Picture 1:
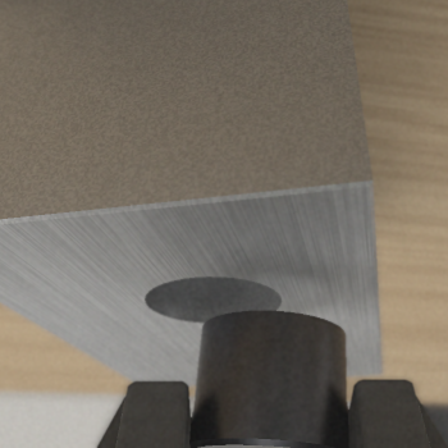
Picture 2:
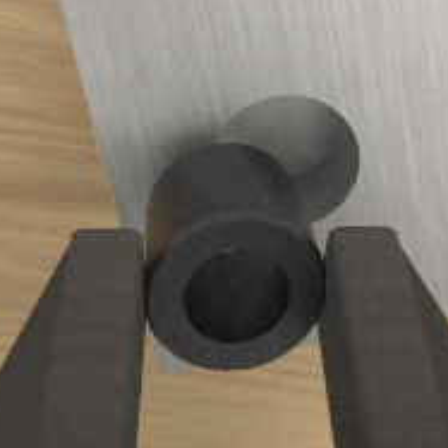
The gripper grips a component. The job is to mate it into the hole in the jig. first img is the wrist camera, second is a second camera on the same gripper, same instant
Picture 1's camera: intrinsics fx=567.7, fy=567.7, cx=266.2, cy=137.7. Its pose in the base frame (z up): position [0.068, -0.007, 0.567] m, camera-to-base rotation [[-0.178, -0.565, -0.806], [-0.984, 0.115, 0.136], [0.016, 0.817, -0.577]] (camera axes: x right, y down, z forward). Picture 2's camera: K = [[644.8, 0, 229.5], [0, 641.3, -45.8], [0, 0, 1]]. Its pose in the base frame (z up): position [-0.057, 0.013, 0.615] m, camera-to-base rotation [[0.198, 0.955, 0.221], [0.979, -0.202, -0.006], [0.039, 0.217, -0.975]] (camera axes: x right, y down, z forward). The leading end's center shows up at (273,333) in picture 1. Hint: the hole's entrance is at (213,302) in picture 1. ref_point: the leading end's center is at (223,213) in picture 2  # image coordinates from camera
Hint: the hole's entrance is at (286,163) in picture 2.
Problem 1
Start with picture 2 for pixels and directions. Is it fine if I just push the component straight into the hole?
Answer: Not yet. Tilt the component's rear end 3.9 deg left, pivoting on its leading end. Move the component 9 mm right and 2 mm to the near side. Then guide it straight in.
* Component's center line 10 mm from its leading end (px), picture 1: (270,415)
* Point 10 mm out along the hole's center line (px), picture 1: (211,375)
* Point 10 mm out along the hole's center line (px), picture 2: (296,209)
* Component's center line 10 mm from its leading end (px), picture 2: (232,268)
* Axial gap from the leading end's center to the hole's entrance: 6 mm
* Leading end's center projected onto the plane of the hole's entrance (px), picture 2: (222,187)
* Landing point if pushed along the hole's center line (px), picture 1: (272,293)
